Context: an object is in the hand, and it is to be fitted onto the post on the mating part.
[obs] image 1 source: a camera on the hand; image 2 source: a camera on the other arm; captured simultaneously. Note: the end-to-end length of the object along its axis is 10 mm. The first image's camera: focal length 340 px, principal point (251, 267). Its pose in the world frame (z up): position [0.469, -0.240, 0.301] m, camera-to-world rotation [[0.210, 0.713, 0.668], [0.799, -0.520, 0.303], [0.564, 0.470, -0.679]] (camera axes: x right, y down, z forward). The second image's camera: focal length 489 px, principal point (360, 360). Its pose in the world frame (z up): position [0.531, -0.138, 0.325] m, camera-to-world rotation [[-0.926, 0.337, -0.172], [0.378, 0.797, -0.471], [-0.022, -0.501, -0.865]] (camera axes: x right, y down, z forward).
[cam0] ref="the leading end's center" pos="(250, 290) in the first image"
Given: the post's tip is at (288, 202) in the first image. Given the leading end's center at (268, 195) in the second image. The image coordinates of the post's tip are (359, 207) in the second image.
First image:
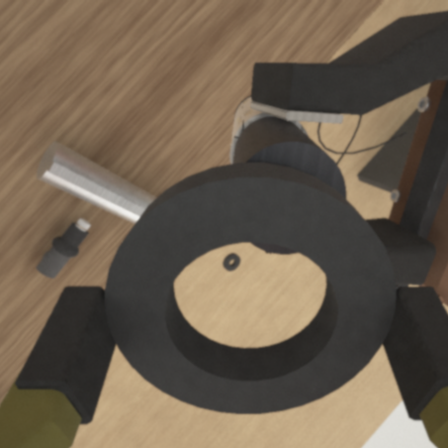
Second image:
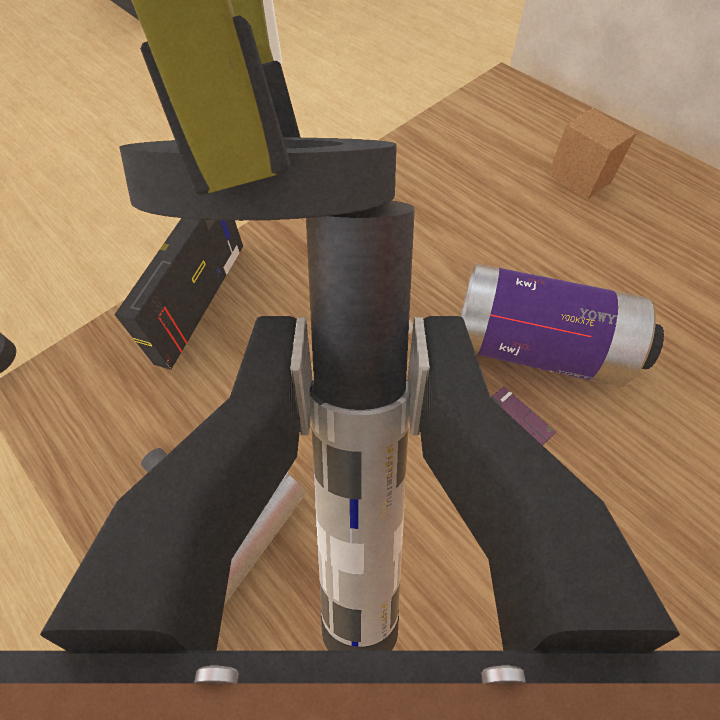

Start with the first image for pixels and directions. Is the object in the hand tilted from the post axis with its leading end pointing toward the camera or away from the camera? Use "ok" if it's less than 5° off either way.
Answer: ok

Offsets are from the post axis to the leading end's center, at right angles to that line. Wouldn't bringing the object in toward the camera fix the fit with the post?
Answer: Yes

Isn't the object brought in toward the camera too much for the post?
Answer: No
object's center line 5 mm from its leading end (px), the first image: (251, 304)
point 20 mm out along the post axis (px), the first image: (306, 250)
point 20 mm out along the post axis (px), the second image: (359, 93)
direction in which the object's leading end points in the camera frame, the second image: [0.00, 0.89, 0.45]
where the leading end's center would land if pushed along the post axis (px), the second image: (268, 202)
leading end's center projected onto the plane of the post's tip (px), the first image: (250, 286)
